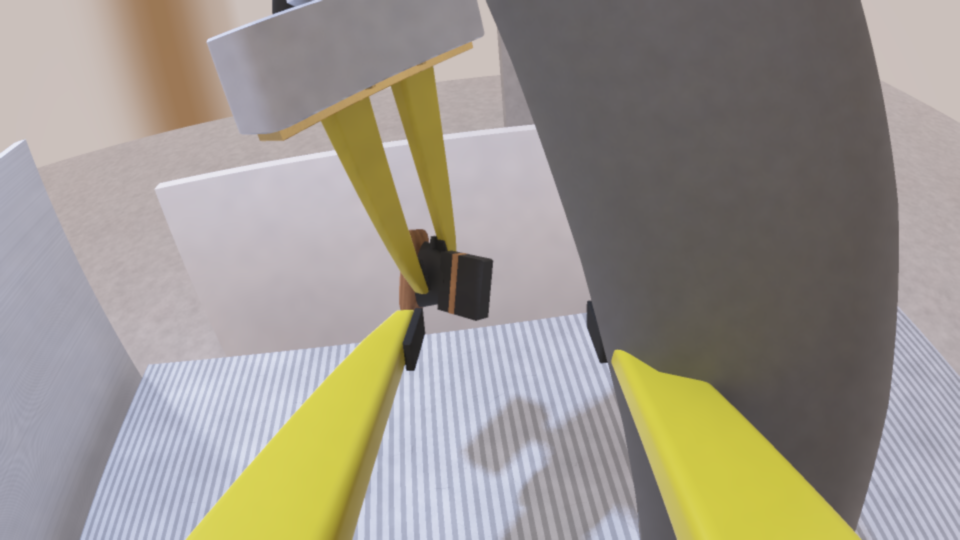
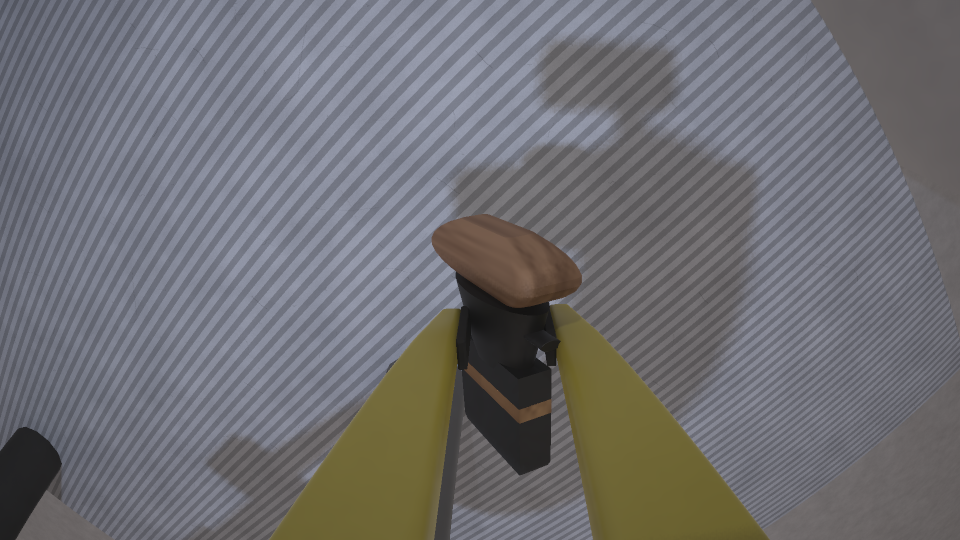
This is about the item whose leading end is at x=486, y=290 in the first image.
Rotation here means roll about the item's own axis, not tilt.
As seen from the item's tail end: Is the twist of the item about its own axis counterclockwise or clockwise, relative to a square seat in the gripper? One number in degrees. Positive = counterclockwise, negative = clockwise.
27.8

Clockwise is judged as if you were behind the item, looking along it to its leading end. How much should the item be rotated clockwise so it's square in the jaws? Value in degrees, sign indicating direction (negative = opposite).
27.8
